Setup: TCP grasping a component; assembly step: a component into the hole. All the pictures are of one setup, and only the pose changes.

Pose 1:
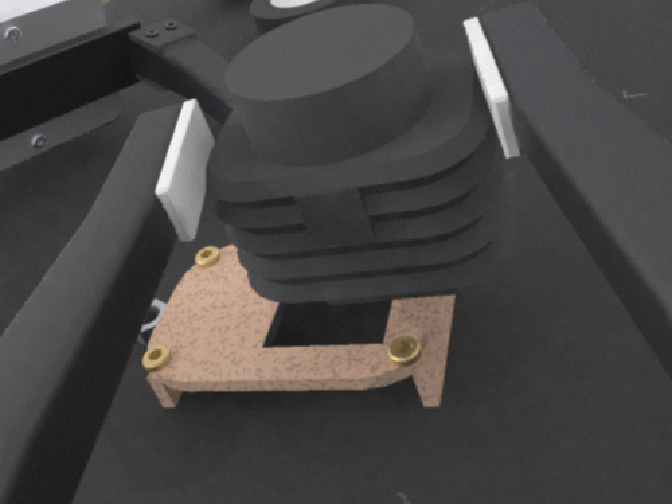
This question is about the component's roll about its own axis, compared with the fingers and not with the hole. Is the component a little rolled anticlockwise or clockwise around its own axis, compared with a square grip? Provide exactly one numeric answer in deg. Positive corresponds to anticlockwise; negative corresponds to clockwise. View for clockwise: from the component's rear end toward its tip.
-11
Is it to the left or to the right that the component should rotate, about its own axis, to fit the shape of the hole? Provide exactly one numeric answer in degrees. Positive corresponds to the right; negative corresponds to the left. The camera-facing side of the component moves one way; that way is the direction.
-3
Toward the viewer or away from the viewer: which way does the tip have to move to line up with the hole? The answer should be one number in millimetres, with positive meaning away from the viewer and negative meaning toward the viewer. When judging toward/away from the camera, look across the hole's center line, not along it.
4.9
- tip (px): (396, 272)
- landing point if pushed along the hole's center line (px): (407, 302)
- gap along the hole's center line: 8.1 mm

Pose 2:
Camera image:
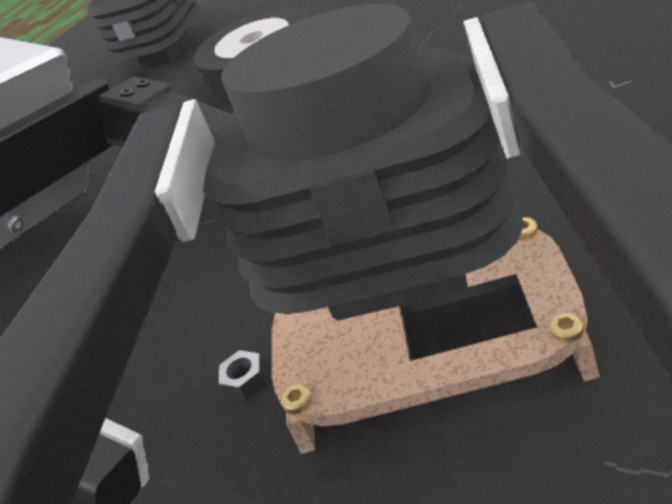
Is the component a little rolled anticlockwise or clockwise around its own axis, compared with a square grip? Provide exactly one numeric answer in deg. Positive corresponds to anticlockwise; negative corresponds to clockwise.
0
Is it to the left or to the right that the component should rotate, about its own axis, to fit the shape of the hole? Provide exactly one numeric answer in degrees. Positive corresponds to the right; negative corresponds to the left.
4
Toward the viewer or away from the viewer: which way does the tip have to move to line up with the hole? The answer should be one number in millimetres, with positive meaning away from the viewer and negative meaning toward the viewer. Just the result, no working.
4.4
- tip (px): (398, 280)
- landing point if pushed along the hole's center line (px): (422, 346)
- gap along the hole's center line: 18.0 mm
